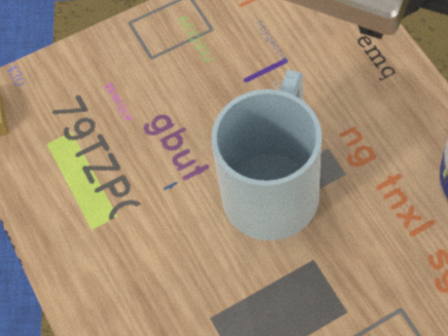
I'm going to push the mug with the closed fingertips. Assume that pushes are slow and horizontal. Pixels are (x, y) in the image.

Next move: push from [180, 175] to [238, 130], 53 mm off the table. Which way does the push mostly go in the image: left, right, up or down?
right

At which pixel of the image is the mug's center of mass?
[271, 164]

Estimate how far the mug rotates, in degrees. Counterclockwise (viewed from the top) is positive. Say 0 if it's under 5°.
-36
